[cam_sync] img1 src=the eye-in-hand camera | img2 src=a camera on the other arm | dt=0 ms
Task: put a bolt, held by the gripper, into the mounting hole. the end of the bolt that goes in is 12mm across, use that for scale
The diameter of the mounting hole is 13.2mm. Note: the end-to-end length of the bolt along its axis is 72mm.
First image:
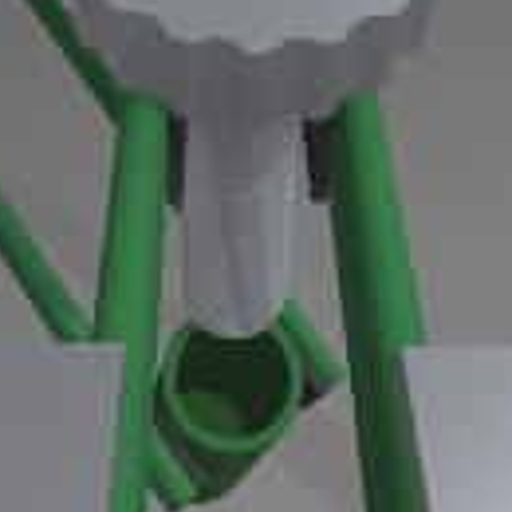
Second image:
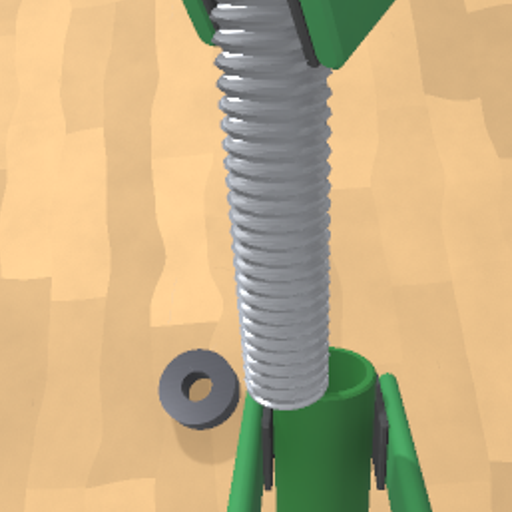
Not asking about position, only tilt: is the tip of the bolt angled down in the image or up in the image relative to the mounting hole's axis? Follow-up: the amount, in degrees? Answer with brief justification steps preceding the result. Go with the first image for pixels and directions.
Tip at (234, 290)
50 mm back along its center line: (246, 50)
If it were straight, that would be at (304, 128)
The difference has a component of 79.0 px up in the image
At about 11.29 px/mm, that's 79.0 / 11.29 = 7.0 mm
Its rear end leans asin(7.0 / 50) = 8° that way, so its tip points down in the image
=> down, 8 deg

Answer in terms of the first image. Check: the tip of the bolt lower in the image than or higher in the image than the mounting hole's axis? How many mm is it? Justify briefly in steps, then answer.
Tip at (234, 290), mounting hole at (232, 376)
Gap along the axis ≈ 2.1 mm
Pushed straight in, it lands at (232, 294)
Its miss has a component of 82.0 px up in the image
Scale that way ≈ 9.01 px/mm
Offset = 82.0 / 9.01 = 9.1 mm
=> higher, 9.1 mm

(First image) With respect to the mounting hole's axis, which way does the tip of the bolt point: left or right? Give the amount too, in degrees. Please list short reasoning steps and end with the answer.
Tip at (234, 290)
50 mm back along its center line: (246, 50)
If it were straight, that would be at (304, 128)
The difference has a component of 54.8 px left
At about 12.08 px/mm, that's 54.8 / 12.08 = 4.5 mm
Its rear end leans asin(4.5 / 50) = 5° that way, so its tip points right
=> right, 5 deg

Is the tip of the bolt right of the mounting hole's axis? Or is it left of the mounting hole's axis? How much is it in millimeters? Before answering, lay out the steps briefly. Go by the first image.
Tip at (234, 290), mounting hole at (232, 376)
Gap along the axis ≈ 2.1 mm
Pushed straight in, it lands at (232, 294)
Its miss has a component of 0.5 px left
Scale that way ≈ 8.73 px/mm
Offset = 0.5 / 8.73 = 0.1 mm
=> left, 0.1 mm
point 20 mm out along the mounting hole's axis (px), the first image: (255, 335)
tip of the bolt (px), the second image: (287, 383)
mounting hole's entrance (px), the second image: (323, 370)
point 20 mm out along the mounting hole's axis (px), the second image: (325, 244)
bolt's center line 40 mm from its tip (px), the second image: (274, 90)
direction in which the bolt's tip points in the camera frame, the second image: [0.01, 0.79, 0.62]
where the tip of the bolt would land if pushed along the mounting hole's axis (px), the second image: (287, 396)
